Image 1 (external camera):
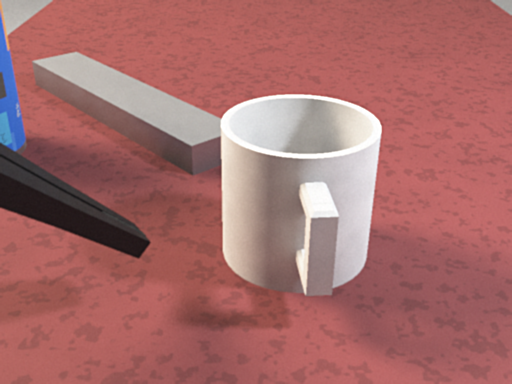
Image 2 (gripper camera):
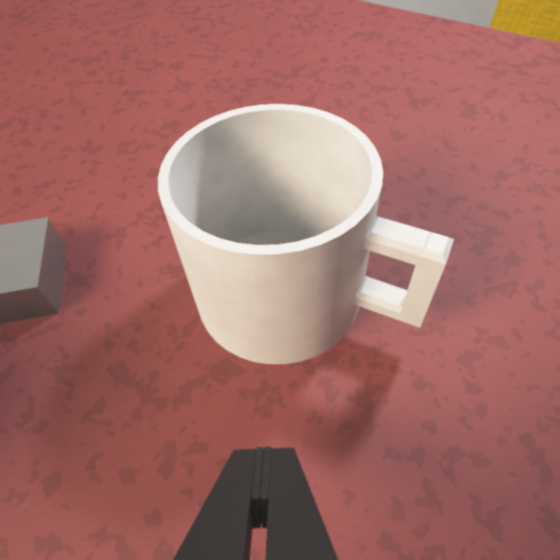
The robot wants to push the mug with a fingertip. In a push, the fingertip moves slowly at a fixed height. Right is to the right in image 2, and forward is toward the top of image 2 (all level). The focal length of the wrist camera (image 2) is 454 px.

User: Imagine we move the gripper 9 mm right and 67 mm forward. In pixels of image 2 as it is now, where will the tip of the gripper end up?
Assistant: (290, 288)

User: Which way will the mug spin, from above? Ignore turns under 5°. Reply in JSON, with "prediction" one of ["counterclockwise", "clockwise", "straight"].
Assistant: {"prediction": "straight"}

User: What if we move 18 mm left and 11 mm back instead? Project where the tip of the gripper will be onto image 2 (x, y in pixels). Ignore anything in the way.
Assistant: (204, 499)

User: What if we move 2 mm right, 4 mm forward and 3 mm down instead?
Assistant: (271, 449)

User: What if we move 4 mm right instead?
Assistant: (278, 459)

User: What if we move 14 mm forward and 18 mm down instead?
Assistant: (268, 434)

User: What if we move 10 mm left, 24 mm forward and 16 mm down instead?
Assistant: (243, 405)
